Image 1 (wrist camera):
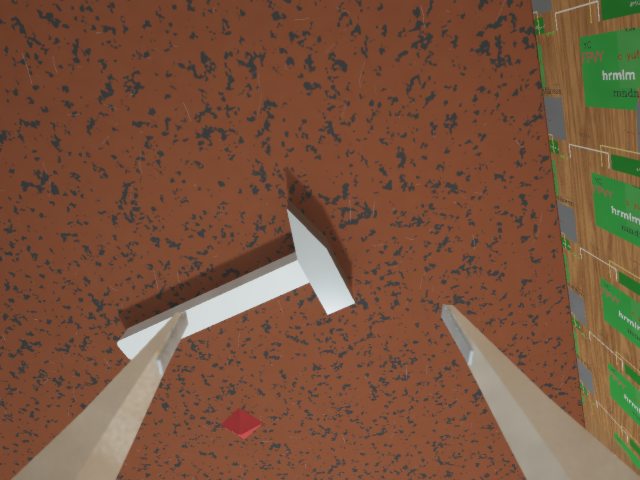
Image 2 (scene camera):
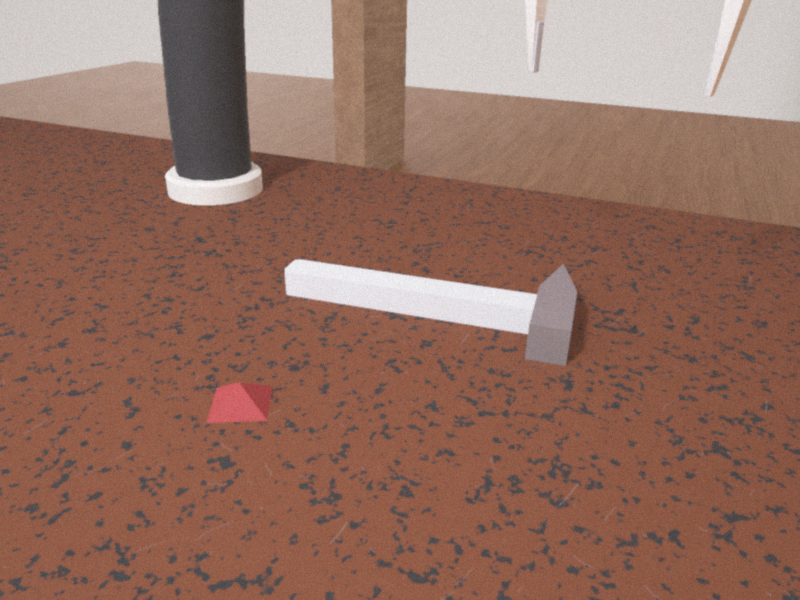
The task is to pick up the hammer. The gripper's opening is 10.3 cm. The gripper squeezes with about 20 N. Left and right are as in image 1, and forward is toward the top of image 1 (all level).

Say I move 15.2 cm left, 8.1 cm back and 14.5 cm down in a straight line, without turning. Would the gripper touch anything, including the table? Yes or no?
Yes
